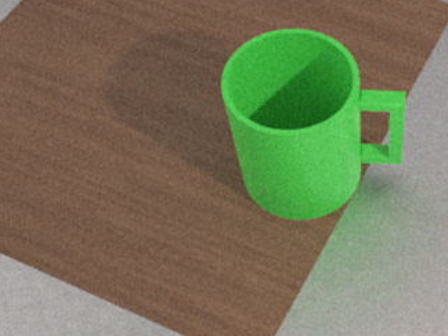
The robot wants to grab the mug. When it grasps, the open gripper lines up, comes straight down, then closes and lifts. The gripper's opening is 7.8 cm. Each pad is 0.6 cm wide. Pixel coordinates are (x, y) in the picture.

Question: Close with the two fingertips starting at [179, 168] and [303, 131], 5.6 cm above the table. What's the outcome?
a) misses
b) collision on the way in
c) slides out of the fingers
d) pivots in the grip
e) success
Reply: e
